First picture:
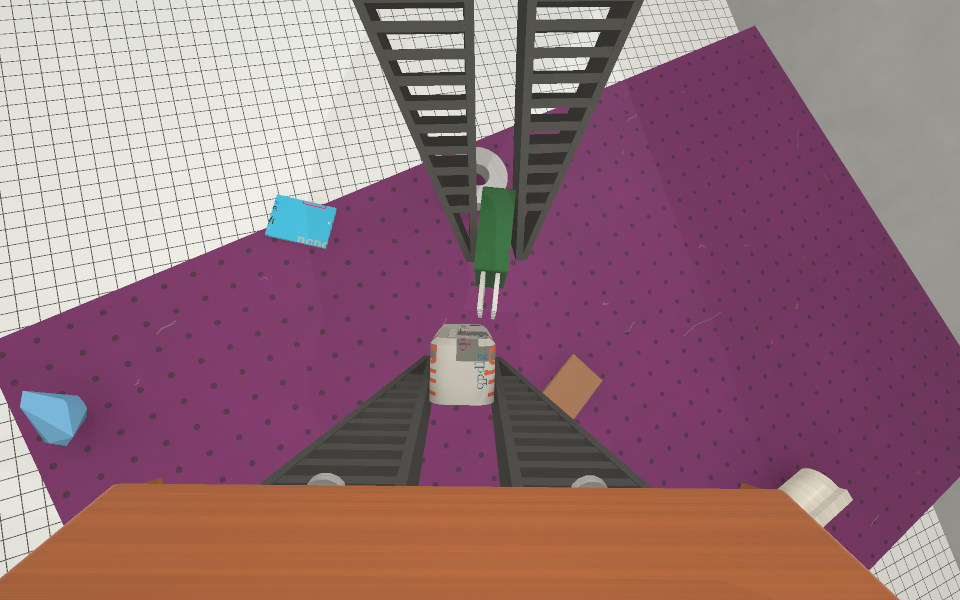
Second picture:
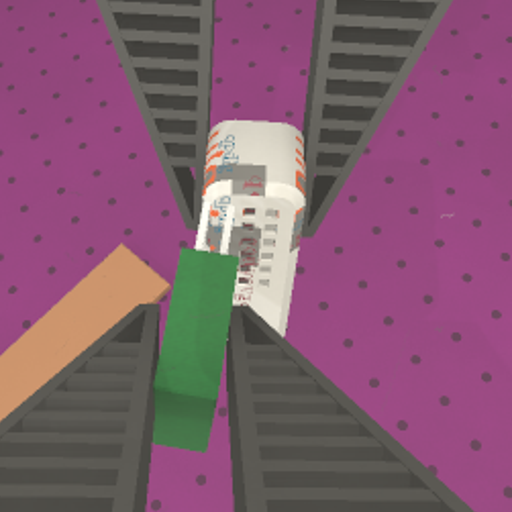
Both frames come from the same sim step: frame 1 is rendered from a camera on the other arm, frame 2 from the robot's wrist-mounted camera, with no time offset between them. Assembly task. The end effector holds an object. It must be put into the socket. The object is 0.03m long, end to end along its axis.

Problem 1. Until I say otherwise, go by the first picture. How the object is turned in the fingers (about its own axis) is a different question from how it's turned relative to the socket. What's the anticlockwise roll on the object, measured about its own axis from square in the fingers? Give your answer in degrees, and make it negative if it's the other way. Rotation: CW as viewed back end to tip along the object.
-2
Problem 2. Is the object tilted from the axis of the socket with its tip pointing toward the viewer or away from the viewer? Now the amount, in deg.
10 degrees toward
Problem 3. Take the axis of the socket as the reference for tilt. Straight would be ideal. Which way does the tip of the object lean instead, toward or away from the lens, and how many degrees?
Toward the lens, 10°
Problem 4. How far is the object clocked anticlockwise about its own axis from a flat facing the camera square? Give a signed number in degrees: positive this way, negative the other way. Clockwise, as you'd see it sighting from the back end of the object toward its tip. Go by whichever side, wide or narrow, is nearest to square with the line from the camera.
0
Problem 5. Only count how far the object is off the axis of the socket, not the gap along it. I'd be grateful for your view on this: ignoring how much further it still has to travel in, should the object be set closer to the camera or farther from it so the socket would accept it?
farther
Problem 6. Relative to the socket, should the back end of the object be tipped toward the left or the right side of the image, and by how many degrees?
Toward the left side, 5 degrees
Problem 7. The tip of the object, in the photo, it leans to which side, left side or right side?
left
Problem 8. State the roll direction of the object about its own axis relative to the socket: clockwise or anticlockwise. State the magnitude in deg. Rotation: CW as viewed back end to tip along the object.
3 degrees clockwise
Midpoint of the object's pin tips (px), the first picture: (486, 314)
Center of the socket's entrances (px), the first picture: (459, 332)
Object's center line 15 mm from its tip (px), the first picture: (492, 257)
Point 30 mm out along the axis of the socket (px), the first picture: (461, 224)
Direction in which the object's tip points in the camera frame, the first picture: [-0.11, 0.98, -0.15]
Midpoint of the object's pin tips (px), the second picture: (214, 236)
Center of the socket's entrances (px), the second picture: (257, 249)
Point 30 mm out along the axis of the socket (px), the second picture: (251, 411)
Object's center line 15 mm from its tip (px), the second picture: (199, 324)
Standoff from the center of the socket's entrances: 6 mm
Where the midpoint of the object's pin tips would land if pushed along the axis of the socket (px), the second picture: (217, 209)
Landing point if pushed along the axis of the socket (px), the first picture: (485, 337)
